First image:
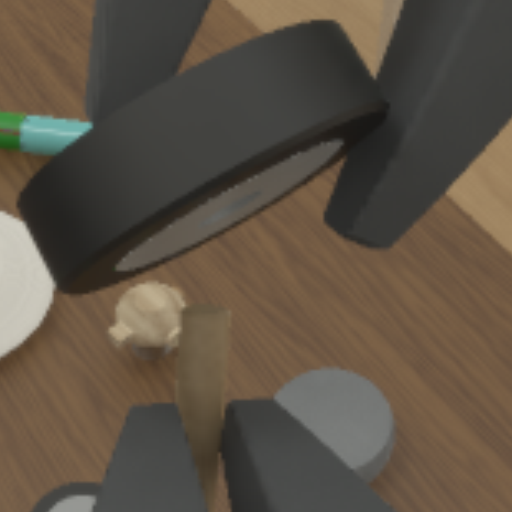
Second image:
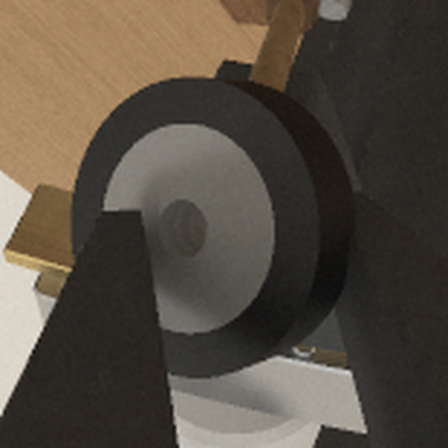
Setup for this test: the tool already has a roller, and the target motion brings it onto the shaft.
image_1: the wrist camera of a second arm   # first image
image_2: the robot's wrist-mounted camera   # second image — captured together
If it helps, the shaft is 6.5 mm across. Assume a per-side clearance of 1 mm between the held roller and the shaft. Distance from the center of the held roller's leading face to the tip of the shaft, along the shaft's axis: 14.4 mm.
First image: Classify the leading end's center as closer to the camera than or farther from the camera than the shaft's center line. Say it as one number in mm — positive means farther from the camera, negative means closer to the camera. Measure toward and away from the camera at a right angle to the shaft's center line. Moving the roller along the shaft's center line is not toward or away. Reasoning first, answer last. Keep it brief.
The first image: leading end at [230, 209], shaft at [206, 308]
The second image: leading end at [228, 222], shaft at [254, 118]
Let g be the gap along the axis, d the offset away from the first image's camera, and s the offset to the right in the first image
s ≈ 2.2 mm
In the first image it looks 11.6 mm out along the axis: 0.98 g + 0.22 d = 11.6
In the second image it looks 16.3 mm out along the axis: 0.47 g - 0.88 d + 0.04 s = 16.3
Solving: g = 14.3 mm, d = -10.8 mm
=> -10.8
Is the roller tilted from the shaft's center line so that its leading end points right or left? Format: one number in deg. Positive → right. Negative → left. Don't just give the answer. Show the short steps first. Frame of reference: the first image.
Leading end at [230, 209]
10 mm back along its center line: [189, 135]
If it were straight, that would be at [234, 123]
The difference has a component of 44.5 px left
At about 8.53 px/mm, that's 44.5 / 8.53 = 5.2 mm
Its rear end leans asin(5.2 / 10) = 31° that way, so its leading end points right
=> +31
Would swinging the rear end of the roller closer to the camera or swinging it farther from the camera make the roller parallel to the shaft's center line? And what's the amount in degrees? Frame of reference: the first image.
16° closer
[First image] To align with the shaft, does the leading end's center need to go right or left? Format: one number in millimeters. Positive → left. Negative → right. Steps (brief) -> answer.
Leading end at [230, 209], shaft at [206, 308]
Gap along the axis ≈ 14.4 mm
Pushed straight on, it lands at [222, 329]
Its miss has a component of 18.2 px right
Scale that way ≈ 8.13 px/mm
Offset = 18.2 / 8.13 = 2.2 mm
=> +2.2
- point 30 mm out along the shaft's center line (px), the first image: [217, 74]
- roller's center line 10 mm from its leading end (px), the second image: [188, 228]
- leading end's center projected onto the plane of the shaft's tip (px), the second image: [244, 175]
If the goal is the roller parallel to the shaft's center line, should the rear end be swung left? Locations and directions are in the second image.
no
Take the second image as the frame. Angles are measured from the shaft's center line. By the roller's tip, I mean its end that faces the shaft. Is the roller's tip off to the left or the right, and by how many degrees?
The right, 31°
